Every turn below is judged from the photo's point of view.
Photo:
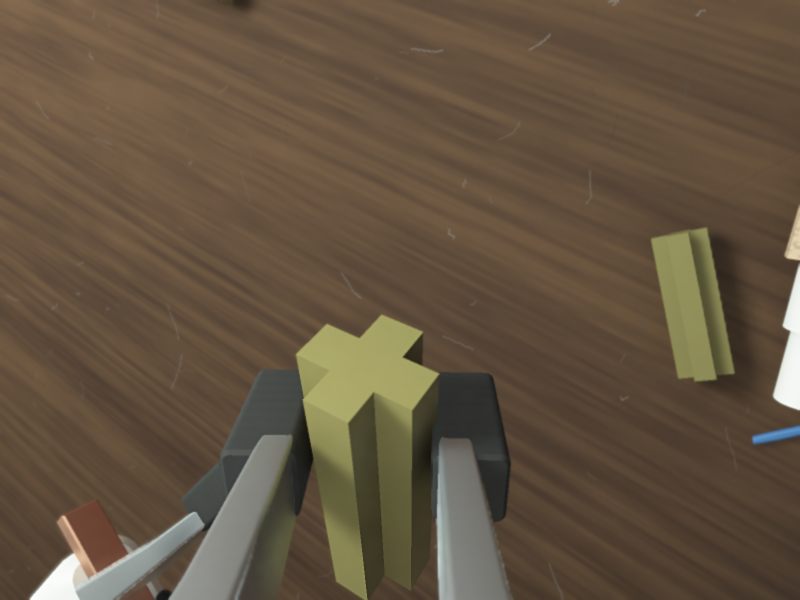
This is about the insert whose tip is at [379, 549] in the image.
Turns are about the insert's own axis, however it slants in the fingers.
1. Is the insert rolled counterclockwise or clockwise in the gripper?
clockwise
